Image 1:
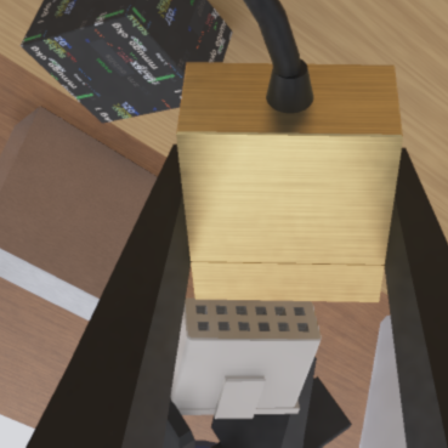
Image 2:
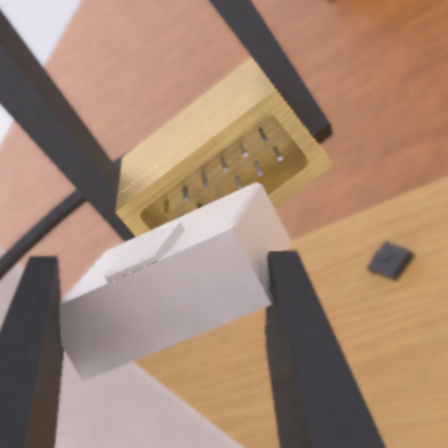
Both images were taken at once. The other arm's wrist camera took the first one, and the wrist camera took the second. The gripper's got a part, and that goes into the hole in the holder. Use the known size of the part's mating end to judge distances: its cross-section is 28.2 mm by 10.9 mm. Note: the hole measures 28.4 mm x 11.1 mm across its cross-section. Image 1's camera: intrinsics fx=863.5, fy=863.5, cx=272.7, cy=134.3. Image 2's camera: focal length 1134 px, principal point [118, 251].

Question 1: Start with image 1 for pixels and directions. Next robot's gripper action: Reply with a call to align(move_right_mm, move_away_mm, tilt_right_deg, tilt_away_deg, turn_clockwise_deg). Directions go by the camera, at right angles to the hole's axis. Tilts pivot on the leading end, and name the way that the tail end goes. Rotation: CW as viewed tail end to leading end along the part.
align(7.0, -0.5, 13, 7, -10)

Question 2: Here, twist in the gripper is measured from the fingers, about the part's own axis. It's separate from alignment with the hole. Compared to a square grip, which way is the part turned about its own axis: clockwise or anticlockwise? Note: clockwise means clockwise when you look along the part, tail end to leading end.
Anticlockwise
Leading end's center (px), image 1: [252, 318]
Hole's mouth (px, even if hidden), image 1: [287, 264]
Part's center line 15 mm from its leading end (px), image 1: [238, 363]
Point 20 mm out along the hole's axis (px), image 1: [286, 322]
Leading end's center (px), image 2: [195, 248]
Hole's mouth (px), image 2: [223, 189]
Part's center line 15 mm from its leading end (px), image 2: [172, 281]
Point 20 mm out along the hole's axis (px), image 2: [230, 221]
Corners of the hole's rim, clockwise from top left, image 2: [137, 214], [271, 111], [311, 163], [177, 263]
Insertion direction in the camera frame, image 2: [0.03, -0.30, 0.95]
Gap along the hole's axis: 19 mm
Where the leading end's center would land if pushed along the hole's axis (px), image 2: [191, 214]
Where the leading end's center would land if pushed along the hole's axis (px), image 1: [250, 262]

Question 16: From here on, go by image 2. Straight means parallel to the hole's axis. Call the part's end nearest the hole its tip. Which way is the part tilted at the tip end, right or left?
Right

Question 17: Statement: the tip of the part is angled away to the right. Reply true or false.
true

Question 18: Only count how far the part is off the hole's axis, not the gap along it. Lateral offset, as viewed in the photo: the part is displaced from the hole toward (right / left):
Left

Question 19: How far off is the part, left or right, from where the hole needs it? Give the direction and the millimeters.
6 mm left
